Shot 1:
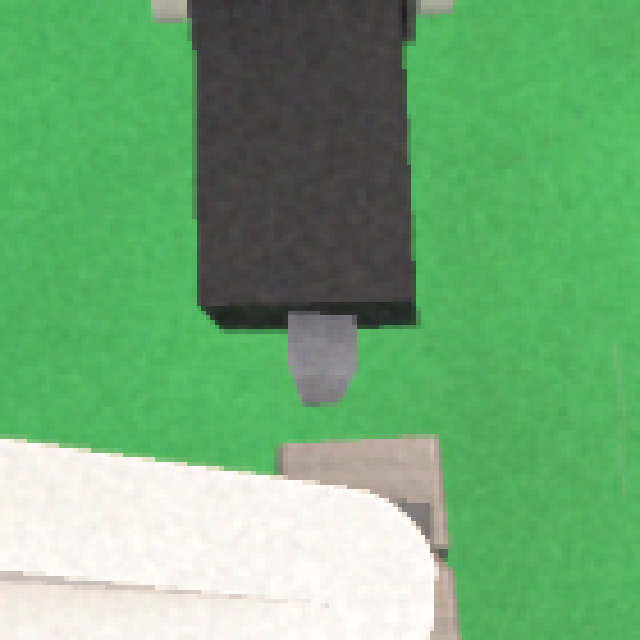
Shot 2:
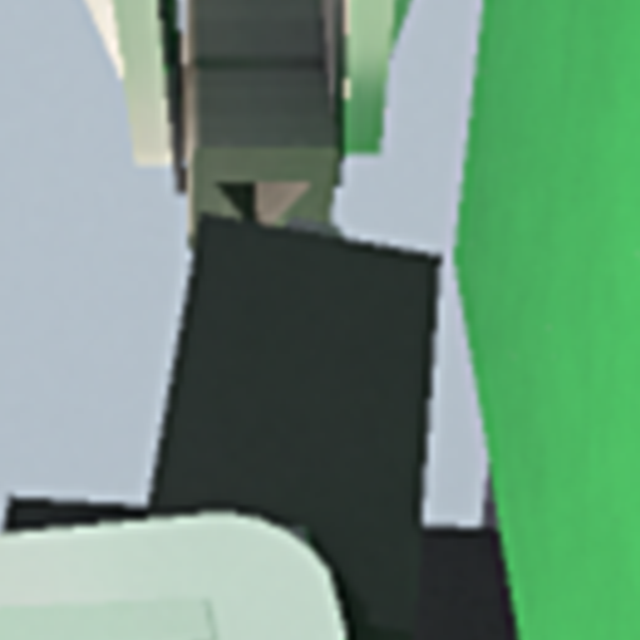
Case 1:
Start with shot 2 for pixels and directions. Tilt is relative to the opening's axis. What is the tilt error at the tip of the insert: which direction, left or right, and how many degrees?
Right, 9.7°

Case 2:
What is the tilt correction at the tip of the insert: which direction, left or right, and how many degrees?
Left, 9.7°

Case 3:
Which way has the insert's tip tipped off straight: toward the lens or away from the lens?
Toward the lens, by 1.6°.

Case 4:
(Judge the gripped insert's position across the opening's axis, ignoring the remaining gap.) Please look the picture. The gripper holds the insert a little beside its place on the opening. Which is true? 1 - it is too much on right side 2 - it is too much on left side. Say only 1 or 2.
1

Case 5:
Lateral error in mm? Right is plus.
4.0 mm

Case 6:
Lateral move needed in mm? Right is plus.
-4.0 mm

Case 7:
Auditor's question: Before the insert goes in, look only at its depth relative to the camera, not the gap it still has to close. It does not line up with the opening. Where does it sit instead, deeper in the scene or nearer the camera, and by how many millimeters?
Nearer the camera, 2.6 mm

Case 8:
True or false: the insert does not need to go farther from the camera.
False

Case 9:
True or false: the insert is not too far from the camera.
True
